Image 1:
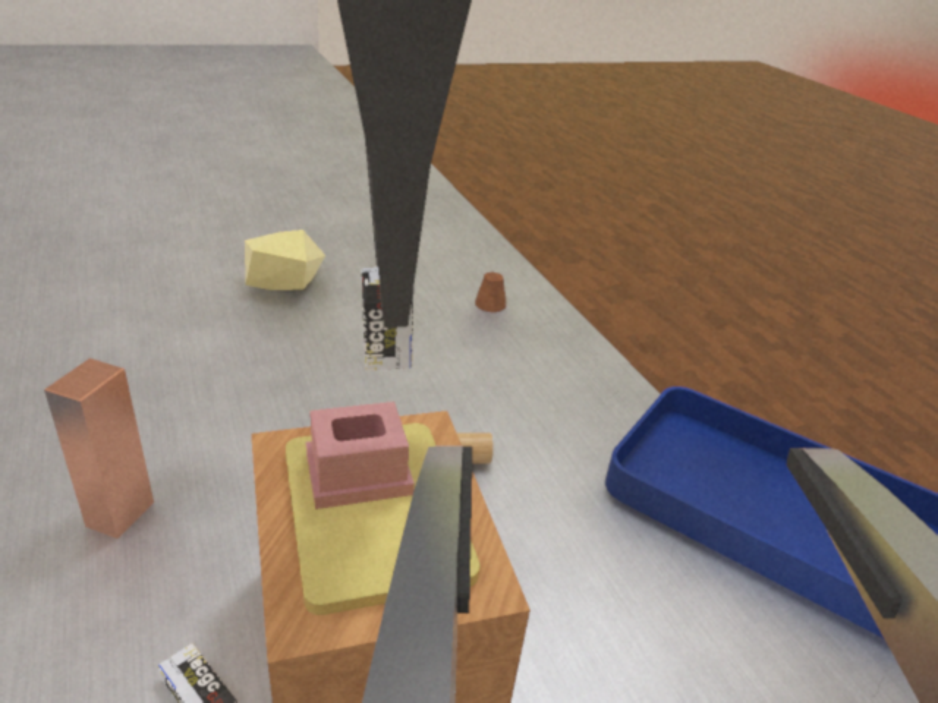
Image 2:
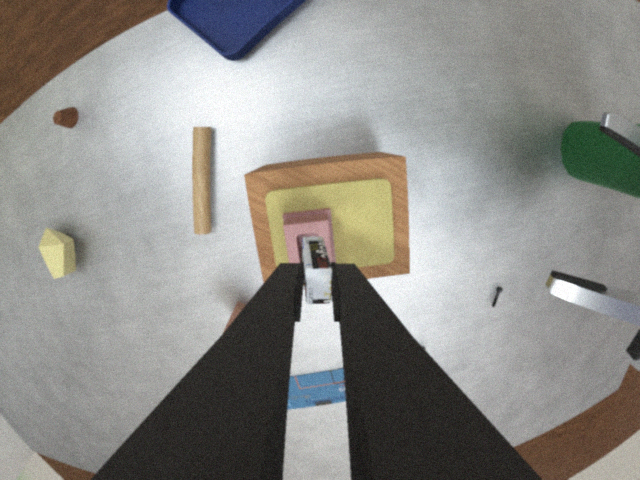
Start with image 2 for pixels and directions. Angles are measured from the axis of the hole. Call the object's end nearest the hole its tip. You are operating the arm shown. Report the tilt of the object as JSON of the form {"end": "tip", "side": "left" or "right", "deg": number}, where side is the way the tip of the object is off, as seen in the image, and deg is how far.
{"end": "tip", "side": "left", "deg": 5}

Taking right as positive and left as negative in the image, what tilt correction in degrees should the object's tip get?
5°

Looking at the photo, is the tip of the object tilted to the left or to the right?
To the left.

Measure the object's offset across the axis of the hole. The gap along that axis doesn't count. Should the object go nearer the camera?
No

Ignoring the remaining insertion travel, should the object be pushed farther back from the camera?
Yes.

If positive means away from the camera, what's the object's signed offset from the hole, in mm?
-10 mm

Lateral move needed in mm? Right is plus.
-2 mm

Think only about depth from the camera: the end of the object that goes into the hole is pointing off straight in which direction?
Toward the camera

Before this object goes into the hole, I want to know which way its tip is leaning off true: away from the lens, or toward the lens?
Toward the lens

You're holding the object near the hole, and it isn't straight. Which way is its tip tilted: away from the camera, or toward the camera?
toward

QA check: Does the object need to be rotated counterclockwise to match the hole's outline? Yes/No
Yes
